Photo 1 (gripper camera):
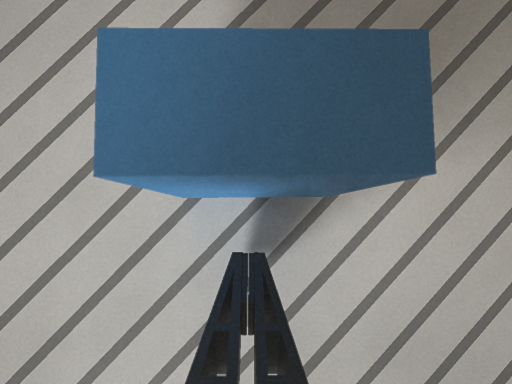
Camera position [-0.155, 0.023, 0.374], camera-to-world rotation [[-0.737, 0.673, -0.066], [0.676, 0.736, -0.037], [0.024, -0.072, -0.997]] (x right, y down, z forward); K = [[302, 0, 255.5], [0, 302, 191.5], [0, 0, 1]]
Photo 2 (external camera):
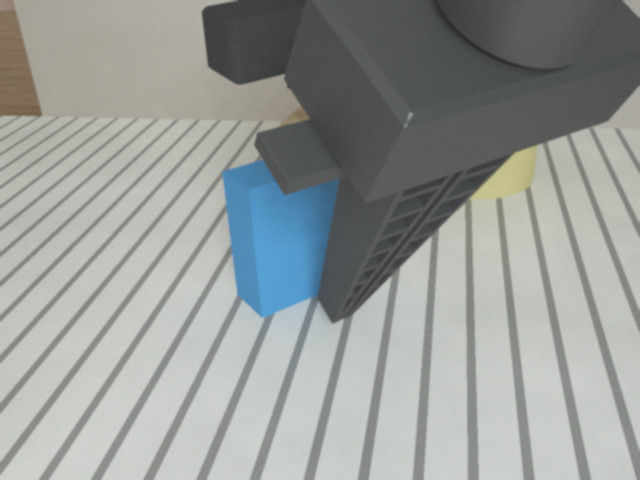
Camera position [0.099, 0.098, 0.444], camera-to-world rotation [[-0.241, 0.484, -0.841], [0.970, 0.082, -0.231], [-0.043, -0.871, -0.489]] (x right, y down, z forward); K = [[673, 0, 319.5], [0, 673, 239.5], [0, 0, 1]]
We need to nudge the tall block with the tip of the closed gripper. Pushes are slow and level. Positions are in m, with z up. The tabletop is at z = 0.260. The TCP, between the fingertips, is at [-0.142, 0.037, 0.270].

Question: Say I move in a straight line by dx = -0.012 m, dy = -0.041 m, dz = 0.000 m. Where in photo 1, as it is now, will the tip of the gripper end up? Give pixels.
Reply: [193, 155]

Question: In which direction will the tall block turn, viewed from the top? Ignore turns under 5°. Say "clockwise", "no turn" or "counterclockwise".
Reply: clockwise
